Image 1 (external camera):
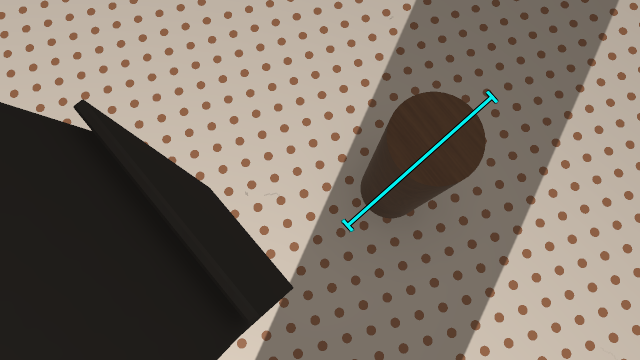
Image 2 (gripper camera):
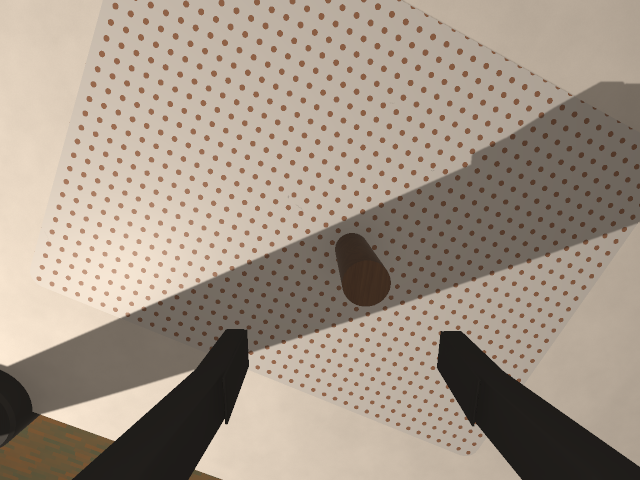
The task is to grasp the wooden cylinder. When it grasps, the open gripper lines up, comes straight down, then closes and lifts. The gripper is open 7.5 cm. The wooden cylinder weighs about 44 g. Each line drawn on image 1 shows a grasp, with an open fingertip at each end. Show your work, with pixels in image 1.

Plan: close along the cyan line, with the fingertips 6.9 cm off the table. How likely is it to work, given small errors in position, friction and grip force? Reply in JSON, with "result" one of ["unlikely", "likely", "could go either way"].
Open fingertips: (347, 225) and (492, 96)
Way in: clear.
The fingers overlap it by 2.2 cm from their tips.
Width at the pads: 3.1 cm
Once gripped, the pads press on it head-on.
Weight: about 44 g
Center of mass: (407, 169), 0.2 cm horizontally from the middle of where it's gripped
The pads can hold that.
Answer: {"result": "likely"}
